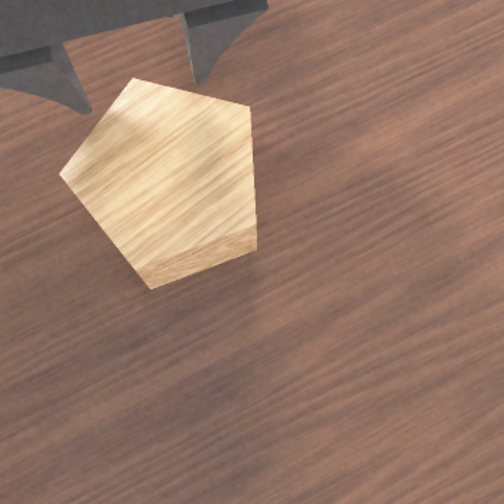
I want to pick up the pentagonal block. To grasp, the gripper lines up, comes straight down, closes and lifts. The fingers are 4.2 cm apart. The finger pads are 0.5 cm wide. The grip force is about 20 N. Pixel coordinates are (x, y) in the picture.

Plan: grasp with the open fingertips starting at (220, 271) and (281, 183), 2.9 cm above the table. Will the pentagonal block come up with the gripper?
No.
